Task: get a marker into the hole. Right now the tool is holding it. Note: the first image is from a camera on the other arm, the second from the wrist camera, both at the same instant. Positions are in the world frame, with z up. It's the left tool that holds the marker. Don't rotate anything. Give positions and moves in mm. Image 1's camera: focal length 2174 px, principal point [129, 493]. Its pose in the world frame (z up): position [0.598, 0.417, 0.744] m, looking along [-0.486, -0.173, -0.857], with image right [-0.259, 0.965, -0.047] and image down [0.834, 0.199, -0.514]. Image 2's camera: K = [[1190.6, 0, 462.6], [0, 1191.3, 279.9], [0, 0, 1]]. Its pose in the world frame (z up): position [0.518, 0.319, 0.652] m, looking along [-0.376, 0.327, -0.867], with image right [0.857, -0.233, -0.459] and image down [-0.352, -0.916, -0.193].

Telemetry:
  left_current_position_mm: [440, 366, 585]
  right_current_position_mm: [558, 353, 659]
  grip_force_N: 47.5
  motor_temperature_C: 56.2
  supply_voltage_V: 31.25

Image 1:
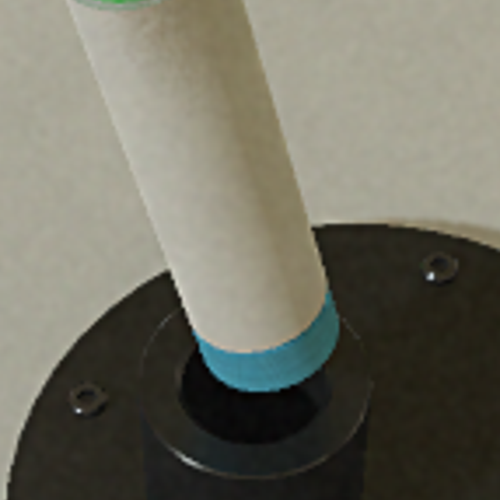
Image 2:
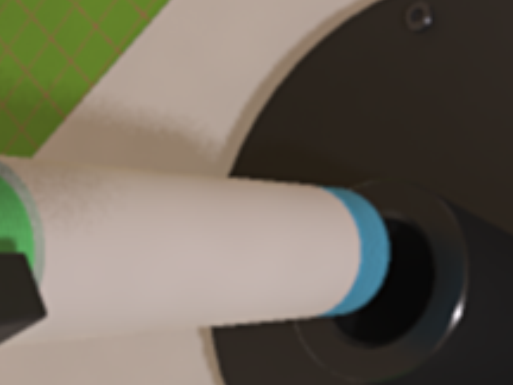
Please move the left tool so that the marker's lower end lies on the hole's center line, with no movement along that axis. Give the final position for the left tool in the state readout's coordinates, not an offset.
[440, 364, 585]
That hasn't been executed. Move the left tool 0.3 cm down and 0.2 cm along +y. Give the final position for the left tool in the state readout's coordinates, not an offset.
[440, 368, 582]
